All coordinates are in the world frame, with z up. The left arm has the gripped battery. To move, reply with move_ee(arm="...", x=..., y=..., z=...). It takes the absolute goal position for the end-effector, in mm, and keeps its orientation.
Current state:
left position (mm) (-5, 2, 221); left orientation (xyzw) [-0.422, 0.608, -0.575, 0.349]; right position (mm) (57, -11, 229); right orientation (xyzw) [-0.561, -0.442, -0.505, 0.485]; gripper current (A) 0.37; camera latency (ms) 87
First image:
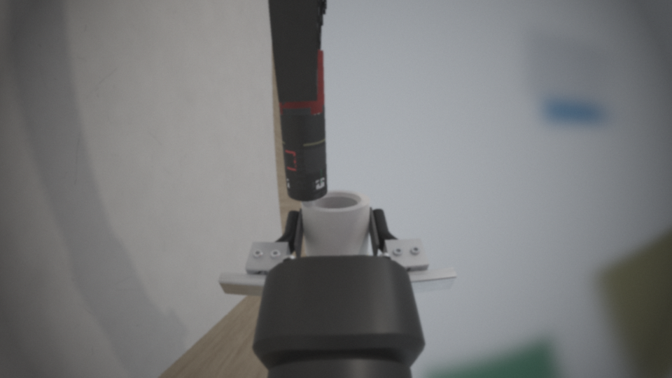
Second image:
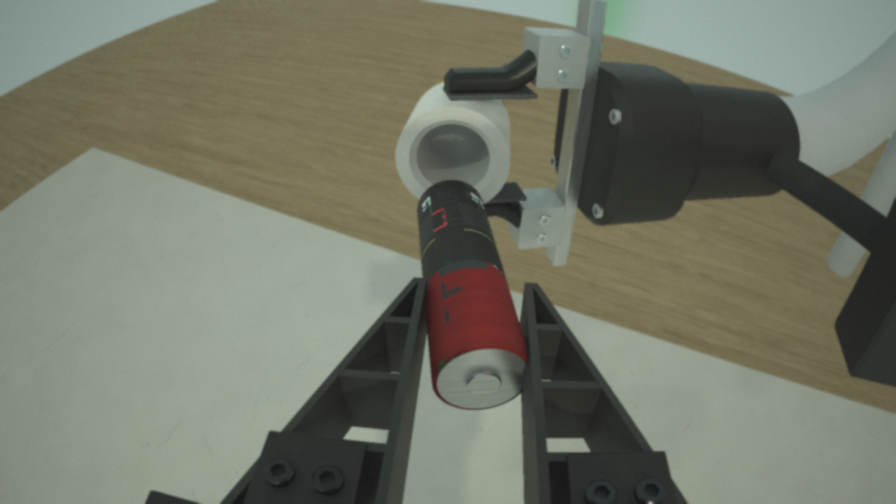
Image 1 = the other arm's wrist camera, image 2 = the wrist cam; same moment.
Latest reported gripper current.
0.37 A
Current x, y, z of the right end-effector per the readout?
(57, -11, 229)
